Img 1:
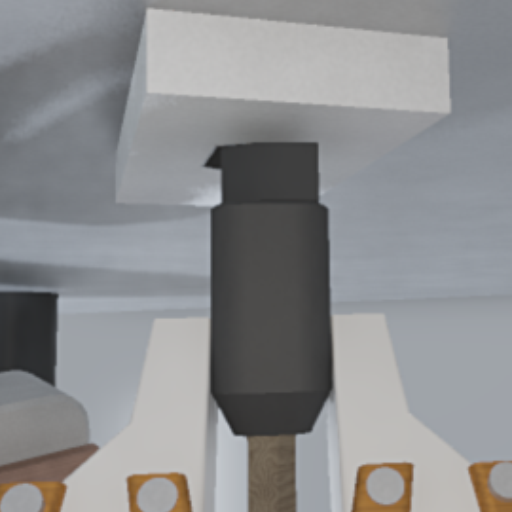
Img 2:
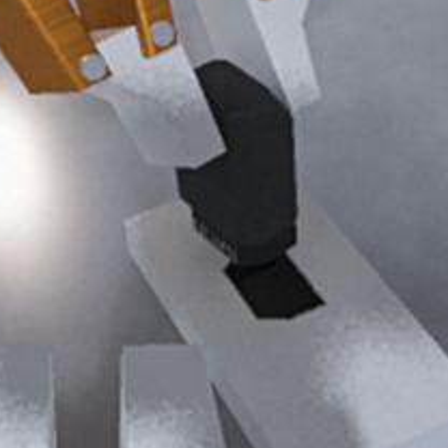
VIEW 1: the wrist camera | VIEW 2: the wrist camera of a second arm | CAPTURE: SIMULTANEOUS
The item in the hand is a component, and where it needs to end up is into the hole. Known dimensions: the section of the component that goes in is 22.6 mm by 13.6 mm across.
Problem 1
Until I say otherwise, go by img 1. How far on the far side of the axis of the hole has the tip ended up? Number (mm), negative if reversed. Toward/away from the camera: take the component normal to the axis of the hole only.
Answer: -13
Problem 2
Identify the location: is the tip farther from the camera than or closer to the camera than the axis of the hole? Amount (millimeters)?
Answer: 13 mm closer
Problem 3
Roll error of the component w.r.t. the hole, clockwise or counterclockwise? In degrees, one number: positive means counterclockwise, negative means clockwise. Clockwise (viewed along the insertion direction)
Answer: +12
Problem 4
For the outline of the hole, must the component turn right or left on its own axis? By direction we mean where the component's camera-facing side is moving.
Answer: right
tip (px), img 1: [269, 158]
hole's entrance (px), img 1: [251, 158]
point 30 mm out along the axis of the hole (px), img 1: [253, 340]
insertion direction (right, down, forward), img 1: [-0.03, -0.99, 0.12]
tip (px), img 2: [240, 233]
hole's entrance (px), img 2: [270, 281]
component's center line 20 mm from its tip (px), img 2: [233, 163]
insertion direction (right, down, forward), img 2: [0.07, 0.73, 0.68]
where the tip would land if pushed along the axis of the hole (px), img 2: [241, 243]
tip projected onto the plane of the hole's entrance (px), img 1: [269, 139]
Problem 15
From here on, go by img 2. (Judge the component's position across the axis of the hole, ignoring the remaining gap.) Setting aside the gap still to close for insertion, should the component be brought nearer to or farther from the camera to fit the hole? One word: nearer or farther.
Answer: nearer
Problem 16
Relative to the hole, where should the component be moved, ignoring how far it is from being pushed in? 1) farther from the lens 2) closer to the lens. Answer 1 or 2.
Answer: 2
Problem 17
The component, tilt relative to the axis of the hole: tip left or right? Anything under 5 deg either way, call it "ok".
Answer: ok
